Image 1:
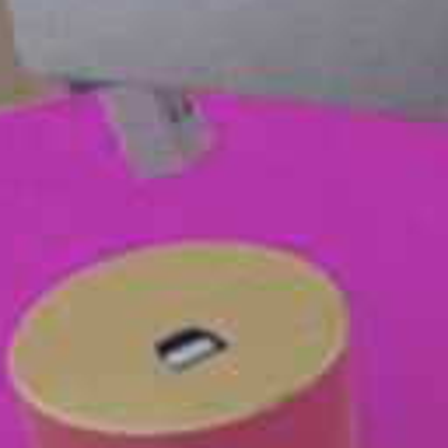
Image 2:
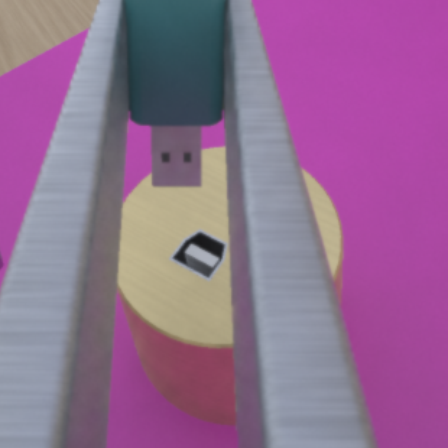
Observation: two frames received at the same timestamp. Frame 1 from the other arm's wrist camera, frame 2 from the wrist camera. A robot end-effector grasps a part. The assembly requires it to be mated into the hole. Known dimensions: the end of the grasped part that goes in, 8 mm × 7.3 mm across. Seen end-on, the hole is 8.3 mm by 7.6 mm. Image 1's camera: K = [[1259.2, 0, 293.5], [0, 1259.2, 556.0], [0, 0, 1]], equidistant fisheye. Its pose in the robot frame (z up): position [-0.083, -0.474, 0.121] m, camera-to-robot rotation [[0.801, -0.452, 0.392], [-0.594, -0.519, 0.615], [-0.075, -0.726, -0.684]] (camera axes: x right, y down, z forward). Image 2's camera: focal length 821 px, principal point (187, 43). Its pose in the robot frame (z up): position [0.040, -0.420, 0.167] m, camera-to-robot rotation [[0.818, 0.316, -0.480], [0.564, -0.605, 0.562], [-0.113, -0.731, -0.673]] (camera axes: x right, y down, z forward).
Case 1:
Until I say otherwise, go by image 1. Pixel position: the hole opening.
(188, 346)
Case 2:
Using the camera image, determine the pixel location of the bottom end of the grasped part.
(173, 165)
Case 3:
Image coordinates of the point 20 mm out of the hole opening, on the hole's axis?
(167, 208)
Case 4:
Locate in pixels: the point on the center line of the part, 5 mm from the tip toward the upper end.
(156, 126)
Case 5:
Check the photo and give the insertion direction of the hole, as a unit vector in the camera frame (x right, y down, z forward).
[0.08, 0.73, 0.68]
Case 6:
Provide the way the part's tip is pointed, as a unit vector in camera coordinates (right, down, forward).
[0.35, 0.81, 0.48]
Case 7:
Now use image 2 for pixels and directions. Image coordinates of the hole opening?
(201, 252)
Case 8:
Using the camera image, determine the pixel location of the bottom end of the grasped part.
(177, 175)
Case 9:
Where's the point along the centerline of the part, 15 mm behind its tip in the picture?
(176, 94)
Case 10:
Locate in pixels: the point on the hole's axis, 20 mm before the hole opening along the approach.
(189, 188)
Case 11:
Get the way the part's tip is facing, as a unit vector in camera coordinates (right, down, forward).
[0.00, 0.92, 0.40]
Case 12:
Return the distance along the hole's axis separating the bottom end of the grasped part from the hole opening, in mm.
26.5 mm
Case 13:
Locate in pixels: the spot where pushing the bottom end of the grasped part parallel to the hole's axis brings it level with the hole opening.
(194, 263)
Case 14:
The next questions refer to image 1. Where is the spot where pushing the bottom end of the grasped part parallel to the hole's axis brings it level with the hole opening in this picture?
(200, 354)
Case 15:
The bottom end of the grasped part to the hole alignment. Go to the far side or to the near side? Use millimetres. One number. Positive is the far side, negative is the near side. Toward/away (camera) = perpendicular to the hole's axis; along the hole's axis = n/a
+2.1
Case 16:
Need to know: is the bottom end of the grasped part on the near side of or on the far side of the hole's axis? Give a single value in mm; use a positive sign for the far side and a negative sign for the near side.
-2.1
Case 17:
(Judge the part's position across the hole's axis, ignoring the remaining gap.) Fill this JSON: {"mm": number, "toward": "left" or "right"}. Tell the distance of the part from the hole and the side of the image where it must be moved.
{"mm": 1.3, "toward": "left"}
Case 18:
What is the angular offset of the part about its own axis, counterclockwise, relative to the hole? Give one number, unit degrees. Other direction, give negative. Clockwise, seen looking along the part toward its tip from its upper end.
+35
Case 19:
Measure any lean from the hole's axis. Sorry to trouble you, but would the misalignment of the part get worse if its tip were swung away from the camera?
No
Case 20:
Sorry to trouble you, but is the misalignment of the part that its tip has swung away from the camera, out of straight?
No
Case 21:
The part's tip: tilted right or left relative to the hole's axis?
right
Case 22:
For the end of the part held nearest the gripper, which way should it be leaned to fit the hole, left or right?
right
